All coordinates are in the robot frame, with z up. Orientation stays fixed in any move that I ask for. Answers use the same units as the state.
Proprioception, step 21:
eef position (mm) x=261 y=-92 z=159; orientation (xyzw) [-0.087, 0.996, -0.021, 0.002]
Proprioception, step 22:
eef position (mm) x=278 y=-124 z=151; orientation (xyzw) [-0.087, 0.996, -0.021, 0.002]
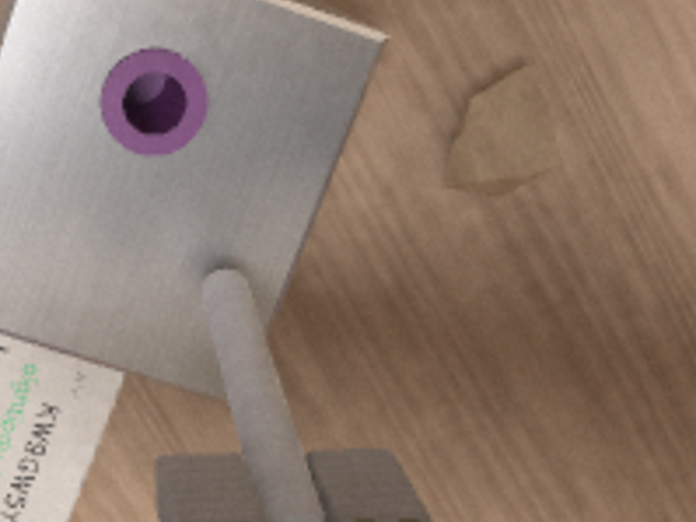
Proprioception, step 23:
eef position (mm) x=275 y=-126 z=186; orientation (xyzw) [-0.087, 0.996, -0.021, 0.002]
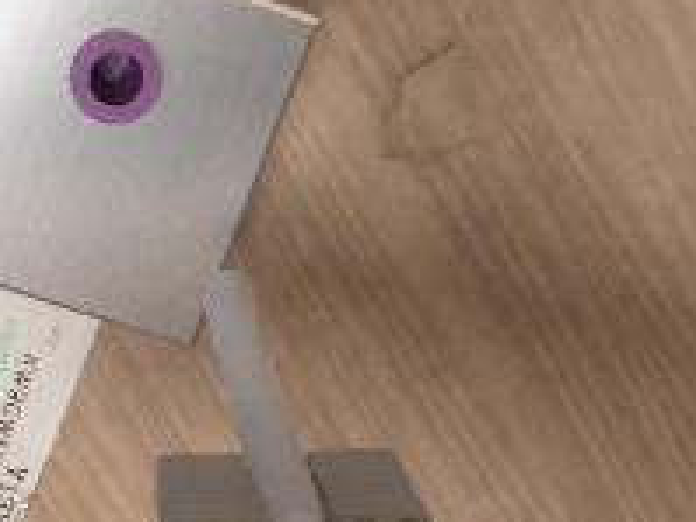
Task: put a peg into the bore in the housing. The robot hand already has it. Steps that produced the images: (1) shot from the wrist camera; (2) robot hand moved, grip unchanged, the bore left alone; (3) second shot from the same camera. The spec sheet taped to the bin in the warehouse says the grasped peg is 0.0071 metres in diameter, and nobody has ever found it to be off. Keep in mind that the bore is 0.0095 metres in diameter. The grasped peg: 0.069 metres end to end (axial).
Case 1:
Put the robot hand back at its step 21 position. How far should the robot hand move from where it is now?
x=-14 y=34 z=-27

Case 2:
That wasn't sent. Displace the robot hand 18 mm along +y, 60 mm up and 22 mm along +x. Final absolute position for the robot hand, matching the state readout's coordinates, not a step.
x=297 y=-108 z=246
